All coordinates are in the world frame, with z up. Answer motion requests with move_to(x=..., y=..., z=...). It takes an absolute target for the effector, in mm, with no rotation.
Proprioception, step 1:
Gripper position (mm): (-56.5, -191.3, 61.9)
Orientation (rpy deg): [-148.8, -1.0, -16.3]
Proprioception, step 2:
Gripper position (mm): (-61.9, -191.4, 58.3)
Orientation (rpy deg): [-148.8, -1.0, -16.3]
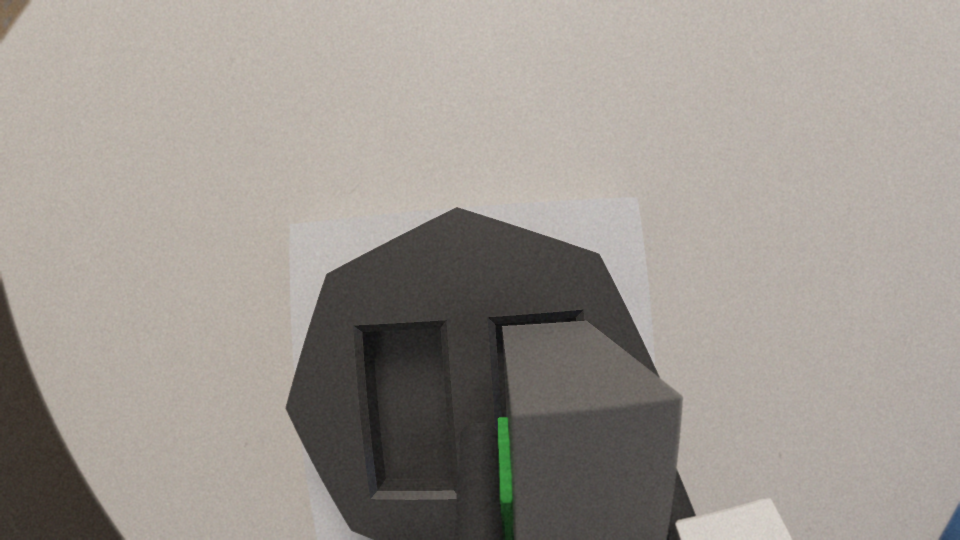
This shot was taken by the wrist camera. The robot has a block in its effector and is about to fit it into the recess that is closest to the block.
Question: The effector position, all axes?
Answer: (-61.9, -191.4, 58.3)
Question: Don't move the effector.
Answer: move_to(x=-61.9, y=-191.4, z=58.3)
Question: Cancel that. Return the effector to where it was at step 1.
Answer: move_to(x=-56.5, y=-191.3, z=61.9)
